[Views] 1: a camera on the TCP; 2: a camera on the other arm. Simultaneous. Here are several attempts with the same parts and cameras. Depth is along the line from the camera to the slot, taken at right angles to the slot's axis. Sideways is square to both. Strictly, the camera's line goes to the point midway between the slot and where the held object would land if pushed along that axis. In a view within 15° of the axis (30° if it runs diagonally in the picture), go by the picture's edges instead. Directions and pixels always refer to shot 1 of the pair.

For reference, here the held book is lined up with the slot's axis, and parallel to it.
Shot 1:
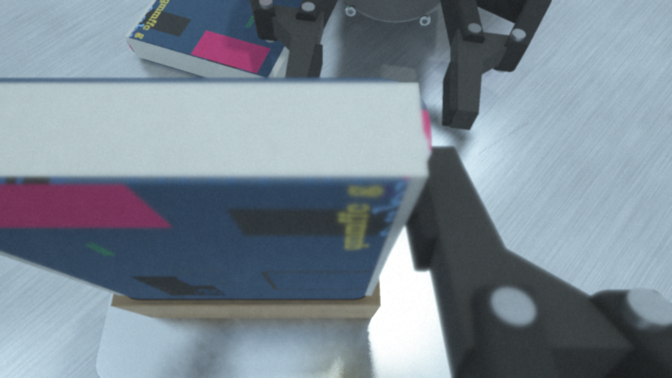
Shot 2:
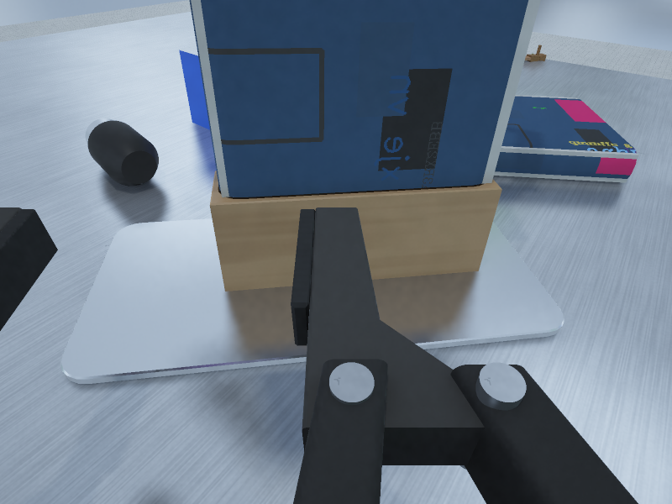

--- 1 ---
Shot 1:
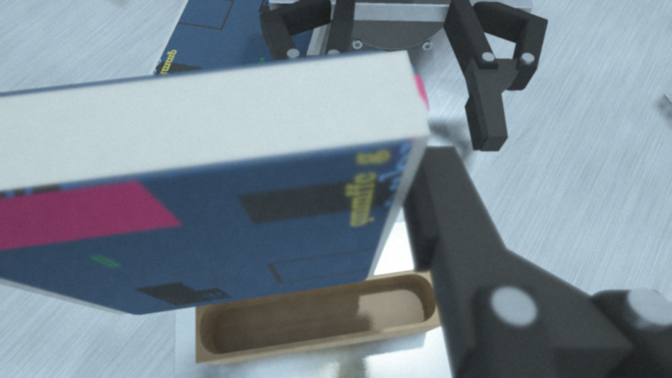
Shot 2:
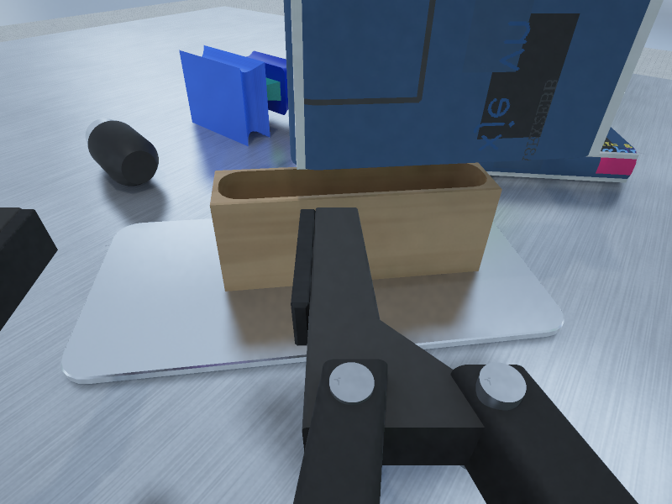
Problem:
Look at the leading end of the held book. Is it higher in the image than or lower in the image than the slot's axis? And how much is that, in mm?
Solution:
10 mm higher

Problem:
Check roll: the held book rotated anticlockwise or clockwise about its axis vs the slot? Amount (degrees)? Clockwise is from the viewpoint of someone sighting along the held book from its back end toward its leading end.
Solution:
0°

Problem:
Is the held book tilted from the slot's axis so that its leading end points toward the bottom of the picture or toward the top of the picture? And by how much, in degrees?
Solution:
0°

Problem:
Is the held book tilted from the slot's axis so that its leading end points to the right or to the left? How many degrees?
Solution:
0°

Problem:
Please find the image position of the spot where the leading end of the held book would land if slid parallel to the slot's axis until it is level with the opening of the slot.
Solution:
[257, 282]

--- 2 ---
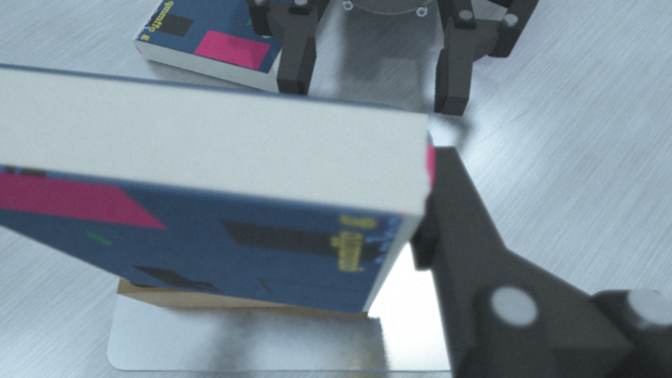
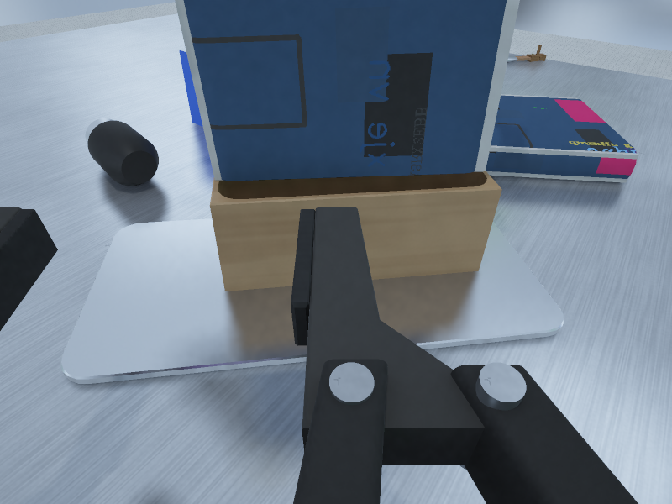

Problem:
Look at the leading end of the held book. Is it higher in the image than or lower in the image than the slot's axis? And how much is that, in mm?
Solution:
5 mm lower

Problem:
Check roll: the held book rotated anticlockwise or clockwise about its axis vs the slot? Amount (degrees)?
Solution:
7° clockwise

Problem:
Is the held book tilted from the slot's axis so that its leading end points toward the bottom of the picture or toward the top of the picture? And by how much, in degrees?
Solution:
0°

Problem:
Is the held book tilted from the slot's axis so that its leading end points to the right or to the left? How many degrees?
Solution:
3° left

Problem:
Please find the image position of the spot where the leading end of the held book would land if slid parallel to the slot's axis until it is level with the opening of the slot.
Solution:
[251, 274]

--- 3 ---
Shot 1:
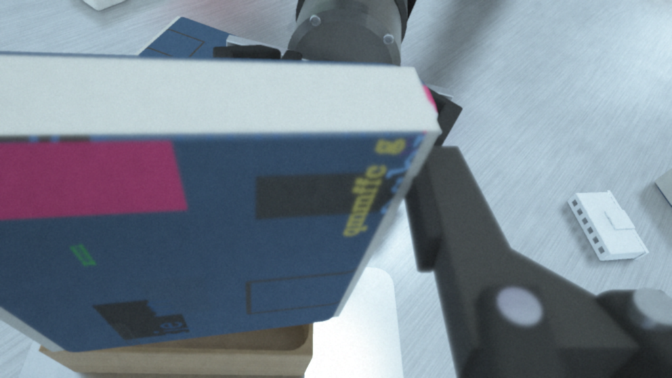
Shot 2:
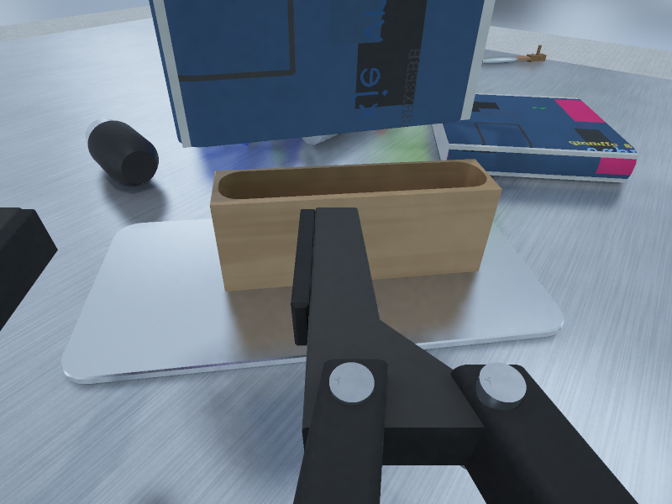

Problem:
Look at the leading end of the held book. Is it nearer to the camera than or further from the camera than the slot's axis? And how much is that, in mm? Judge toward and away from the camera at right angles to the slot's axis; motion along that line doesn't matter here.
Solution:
5 mm nearer

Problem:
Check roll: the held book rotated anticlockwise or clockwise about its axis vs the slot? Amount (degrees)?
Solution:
9° anticlockwise

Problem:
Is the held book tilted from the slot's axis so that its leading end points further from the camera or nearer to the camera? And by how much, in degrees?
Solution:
0°

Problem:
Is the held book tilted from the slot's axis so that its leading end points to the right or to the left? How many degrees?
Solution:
0°

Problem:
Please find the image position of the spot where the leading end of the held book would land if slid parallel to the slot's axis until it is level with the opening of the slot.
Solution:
[213, 326]

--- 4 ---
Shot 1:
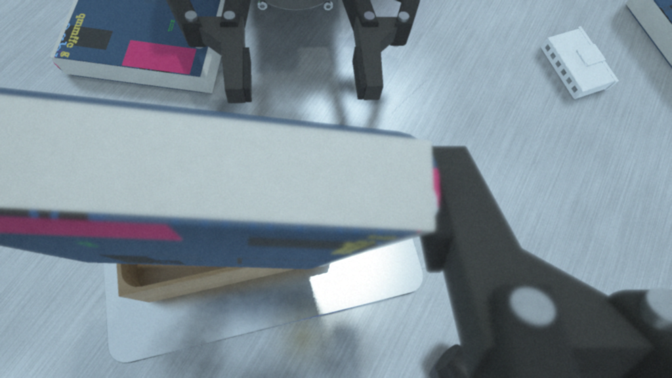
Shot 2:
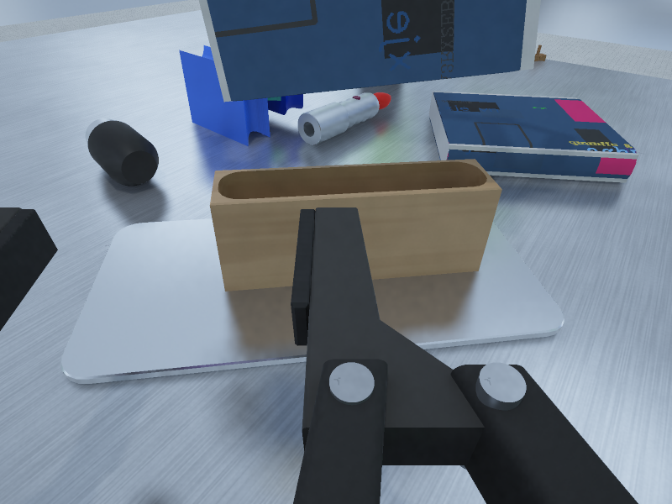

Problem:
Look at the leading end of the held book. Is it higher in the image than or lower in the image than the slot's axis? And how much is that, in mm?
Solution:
4 mm lower

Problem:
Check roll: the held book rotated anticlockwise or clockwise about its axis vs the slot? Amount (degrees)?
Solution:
14° clockwise

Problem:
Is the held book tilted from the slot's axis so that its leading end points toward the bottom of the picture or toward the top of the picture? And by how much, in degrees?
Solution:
5° up

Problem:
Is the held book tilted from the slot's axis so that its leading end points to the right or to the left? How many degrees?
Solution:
9° left

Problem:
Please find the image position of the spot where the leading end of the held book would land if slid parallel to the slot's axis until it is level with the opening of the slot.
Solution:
[221, 256]
